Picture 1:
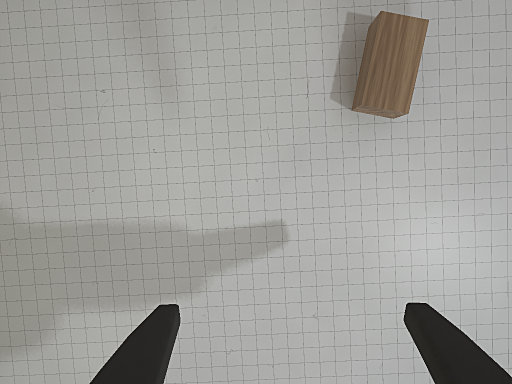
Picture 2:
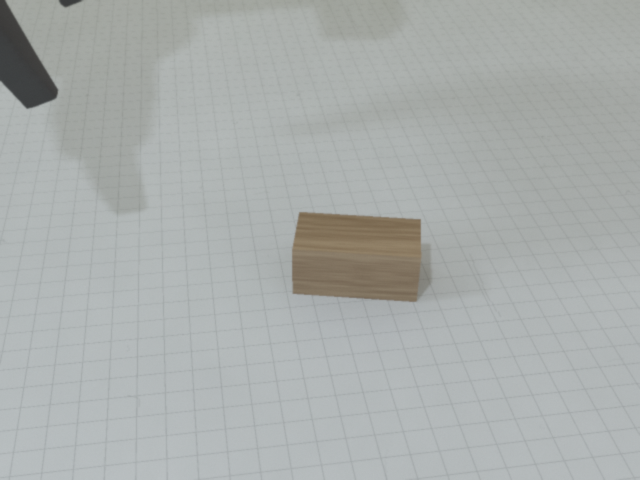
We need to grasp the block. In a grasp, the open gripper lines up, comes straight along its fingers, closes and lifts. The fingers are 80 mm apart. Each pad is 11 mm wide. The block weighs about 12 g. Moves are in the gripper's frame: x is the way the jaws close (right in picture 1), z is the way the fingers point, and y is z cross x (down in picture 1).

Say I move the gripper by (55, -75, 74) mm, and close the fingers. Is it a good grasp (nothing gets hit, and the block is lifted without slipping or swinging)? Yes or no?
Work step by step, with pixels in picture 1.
Open fingertips: (314, 70) and (491, 66)
Their height above the table: 26 mm
Way in: clear.
Between the pads: nothing. They close 5 mm short of it.
Answer: No

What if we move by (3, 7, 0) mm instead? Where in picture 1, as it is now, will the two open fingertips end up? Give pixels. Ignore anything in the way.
(190, 327) and (410, 326)
